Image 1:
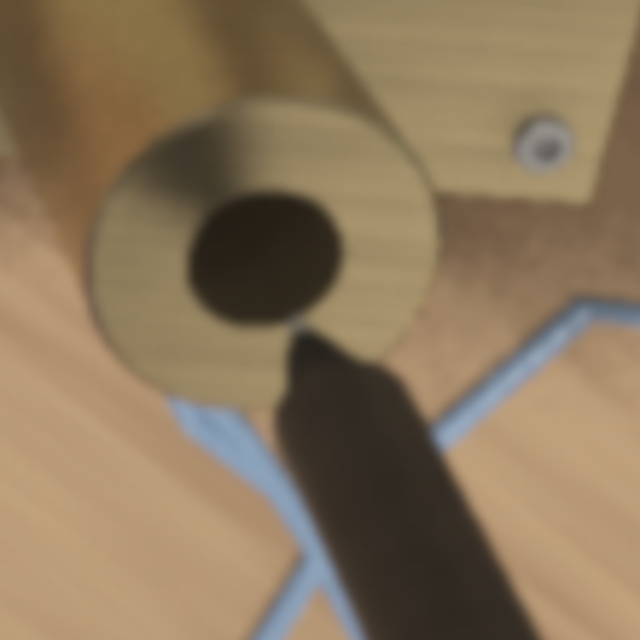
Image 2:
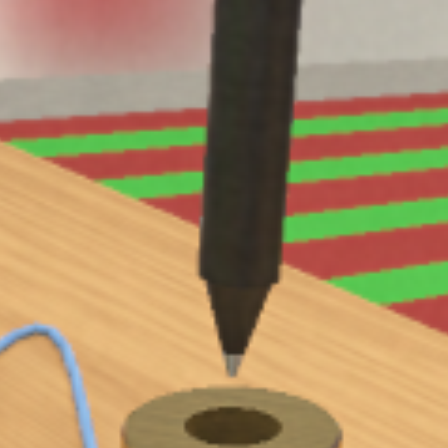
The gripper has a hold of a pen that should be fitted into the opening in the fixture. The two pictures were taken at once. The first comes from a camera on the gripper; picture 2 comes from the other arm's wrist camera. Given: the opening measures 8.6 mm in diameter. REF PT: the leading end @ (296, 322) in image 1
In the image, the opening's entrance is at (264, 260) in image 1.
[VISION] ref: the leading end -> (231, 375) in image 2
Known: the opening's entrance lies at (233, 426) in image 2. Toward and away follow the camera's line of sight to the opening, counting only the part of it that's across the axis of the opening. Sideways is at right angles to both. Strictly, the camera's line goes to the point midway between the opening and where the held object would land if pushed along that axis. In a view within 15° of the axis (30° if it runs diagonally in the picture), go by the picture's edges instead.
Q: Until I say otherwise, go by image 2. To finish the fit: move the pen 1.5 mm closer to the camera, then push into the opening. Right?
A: No. Tilt the pen's back end 2° left, pivoting on its leading end. Then make that move, and slide it straight in.
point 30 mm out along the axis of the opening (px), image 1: (451, 584)
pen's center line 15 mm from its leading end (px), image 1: (374, 482)
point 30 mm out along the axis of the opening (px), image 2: (243, 95)
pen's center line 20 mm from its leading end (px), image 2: (247, 157)
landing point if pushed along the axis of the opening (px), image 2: (230, 419)
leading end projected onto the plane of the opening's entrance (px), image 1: (273, 282)
